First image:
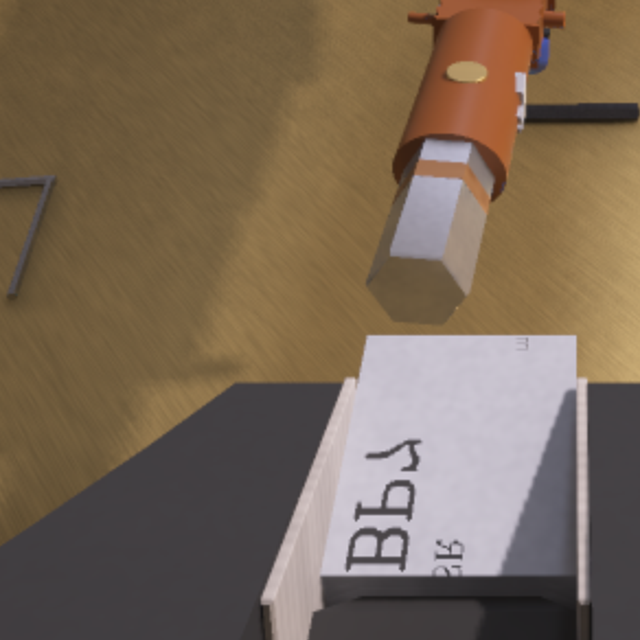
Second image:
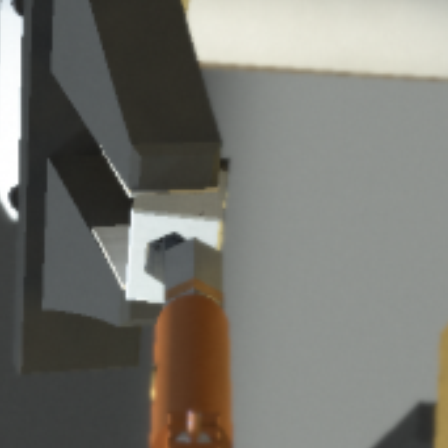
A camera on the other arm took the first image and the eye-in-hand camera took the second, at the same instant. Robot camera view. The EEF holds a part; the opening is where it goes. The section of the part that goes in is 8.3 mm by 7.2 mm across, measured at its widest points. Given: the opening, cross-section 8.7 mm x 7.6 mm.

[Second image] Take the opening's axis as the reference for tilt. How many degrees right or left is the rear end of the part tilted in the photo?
4° right.
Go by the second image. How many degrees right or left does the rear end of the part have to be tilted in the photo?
4° left.
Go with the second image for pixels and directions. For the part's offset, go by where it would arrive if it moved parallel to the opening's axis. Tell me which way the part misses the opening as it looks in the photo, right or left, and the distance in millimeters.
Right, 3 millimeters
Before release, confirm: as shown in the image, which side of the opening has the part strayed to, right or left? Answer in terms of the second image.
Right
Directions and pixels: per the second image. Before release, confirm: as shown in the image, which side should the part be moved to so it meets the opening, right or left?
Left
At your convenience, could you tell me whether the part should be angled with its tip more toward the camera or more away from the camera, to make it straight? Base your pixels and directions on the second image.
Away
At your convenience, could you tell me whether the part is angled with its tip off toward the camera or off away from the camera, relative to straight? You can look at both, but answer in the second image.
Toward
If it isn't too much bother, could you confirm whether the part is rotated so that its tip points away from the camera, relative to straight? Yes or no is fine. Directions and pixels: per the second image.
No
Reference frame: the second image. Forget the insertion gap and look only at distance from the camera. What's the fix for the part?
Move it away from the camera.
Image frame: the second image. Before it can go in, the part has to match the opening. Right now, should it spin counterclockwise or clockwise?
clockwise
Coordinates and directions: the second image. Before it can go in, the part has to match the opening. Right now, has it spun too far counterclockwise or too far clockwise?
counterclockwise
